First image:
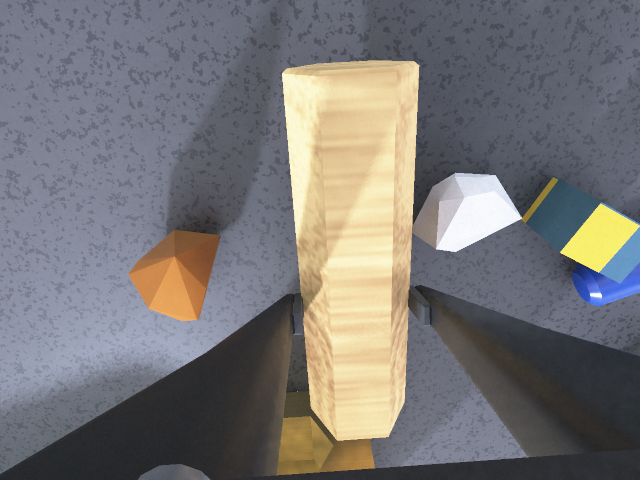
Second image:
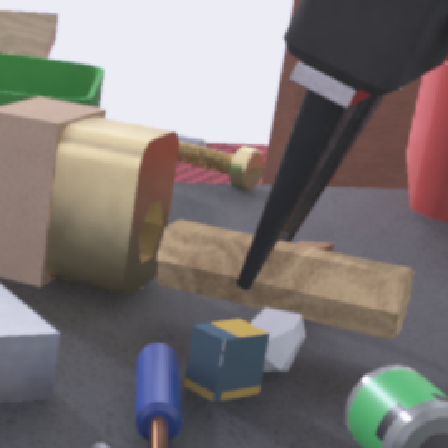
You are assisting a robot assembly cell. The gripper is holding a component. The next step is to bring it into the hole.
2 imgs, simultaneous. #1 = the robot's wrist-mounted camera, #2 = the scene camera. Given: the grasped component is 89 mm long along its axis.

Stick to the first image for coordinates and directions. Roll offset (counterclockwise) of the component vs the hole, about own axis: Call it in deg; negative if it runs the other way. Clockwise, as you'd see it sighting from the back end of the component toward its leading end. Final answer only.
0
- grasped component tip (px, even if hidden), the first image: [357, 406]
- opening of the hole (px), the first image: [288, 448]
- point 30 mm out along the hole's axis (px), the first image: [278, 370]
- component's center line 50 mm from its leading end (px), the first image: [354, 248]
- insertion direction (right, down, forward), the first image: [0.05, 0.90, 0.44]
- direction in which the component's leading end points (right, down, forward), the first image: [0.05, 0.90, 0.44]
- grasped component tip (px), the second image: [166, 251]
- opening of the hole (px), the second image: [150, 231]
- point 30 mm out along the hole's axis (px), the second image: [223, 247]
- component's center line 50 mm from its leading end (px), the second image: [296, 280]
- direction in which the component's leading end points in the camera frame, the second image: [-0.90, -0.25, 0.35]
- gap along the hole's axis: 14.3 mm
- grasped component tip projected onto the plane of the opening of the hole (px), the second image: [131, 243]
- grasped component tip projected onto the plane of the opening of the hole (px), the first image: [358, 442]
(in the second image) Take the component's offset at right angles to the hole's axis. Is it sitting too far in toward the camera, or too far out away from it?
Too far in toward the camera
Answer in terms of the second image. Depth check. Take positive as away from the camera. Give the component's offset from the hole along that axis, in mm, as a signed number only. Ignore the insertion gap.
-20.0
